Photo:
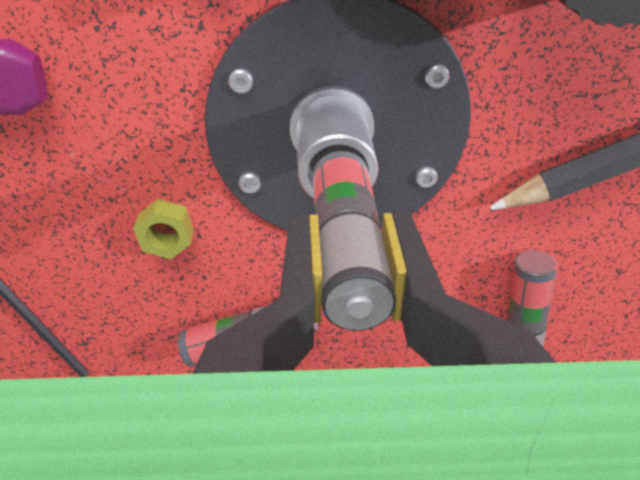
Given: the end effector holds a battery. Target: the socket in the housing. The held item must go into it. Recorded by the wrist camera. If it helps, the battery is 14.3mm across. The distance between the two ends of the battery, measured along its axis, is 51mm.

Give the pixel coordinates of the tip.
(340, 175)

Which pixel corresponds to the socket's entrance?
(338, 172)

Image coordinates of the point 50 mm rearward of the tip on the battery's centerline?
(359, 305)

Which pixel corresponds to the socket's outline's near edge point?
(334, 144)

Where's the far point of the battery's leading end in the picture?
(343, 198)

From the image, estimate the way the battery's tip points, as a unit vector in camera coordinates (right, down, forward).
[-0.05, -0.58, 0.81]

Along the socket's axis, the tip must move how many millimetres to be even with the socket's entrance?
2 mm

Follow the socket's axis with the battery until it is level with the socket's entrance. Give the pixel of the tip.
(339, 170)

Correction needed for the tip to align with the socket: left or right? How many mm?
0 mm

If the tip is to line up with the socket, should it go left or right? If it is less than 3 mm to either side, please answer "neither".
neither

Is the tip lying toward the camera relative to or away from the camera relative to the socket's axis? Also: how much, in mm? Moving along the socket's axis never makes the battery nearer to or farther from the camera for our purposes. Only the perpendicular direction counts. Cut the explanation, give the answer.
0 mm

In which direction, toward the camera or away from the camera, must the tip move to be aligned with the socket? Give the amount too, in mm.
0 mm
